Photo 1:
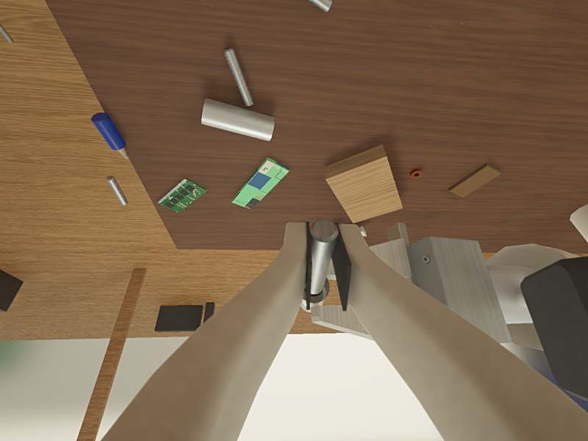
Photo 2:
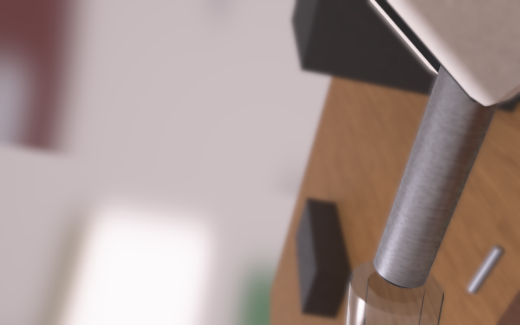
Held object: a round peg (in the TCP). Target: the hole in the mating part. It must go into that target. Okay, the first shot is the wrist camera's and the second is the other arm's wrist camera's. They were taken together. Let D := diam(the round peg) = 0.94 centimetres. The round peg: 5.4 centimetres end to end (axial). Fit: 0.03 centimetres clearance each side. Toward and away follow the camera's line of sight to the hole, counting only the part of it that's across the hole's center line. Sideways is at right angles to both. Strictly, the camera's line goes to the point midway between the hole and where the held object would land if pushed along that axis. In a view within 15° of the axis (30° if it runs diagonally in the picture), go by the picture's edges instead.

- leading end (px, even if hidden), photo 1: x=313, y=285
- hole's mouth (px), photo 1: x=313, y=286
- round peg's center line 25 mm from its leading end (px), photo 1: x=317, y=264
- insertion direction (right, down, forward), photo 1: [0.04, 0.41, 0.91]
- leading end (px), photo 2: x=397, y=275
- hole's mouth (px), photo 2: x=395, y=284
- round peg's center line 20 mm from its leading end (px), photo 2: x=434, y=176
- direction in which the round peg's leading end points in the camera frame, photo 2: [-0.18, 0.90, 0.40]
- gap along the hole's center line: 2.3 mm
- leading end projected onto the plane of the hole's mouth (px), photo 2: x=396, y=285
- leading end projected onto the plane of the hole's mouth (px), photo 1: x=313, y=286
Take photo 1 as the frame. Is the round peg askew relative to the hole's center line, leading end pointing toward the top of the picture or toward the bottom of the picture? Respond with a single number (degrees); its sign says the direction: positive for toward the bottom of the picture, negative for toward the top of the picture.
10
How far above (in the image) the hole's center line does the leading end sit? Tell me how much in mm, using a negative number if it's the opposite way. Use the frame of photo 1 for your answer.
0.0
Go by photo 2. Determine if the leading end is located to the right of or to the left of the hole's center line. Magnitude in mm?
0.1 mm right
